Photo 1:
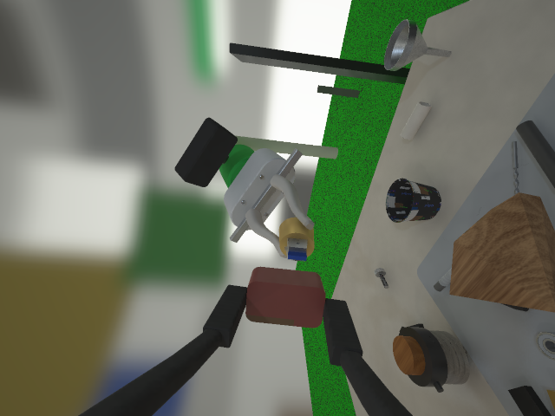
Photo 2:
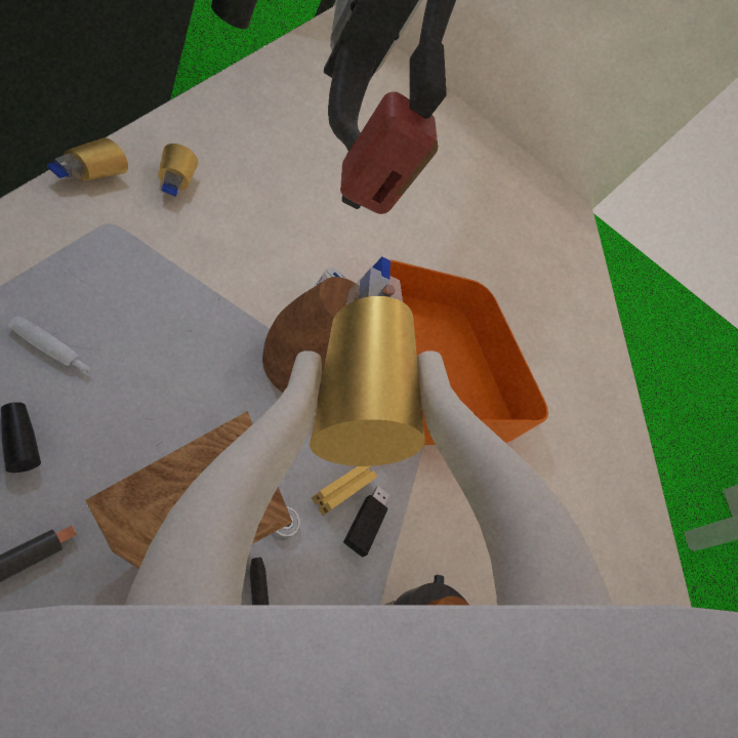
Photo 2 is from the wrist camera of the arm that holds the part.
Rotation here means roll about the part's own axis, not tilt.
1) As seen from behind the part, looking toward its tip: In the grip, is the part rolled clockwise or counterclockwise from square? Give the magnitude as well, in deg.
Clockwise, 31.8°
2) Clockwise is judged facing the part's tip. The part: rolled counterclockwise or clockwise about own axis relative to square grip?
Counterclockwise
